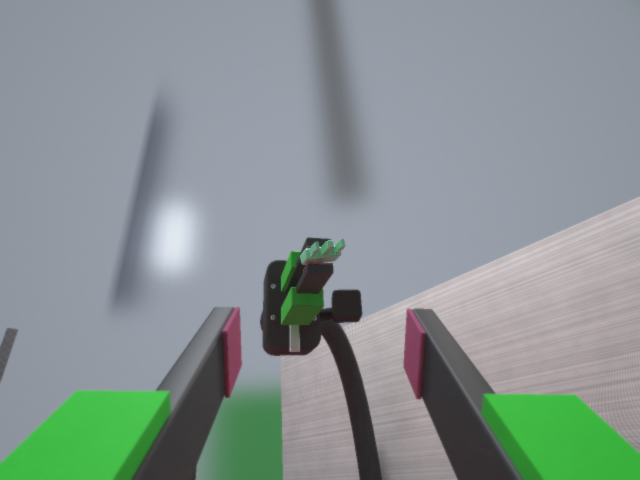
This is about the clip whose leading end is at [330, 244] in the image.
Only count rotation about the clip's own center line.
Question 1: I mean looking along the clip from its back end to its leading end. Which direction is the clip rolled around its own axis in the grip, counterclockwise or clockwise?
clockwise

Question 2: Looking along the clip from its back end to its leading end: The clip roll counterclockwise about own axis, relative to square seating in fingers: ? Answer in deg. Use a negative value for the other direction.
-11

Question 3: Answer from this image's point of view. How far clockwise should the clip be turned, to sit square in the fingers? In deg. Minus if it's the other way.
11
